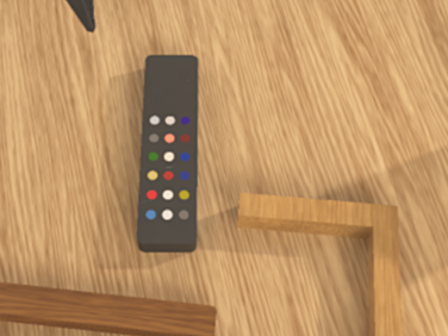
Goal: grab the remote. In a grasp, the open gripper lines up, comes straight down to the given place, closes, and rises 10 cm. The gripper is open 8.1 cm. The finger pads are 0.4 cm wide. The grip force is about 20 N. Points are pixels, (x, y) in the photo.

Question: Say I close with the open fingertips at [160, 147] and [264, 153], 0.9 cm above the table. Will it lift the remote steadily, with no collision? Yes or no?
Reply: No
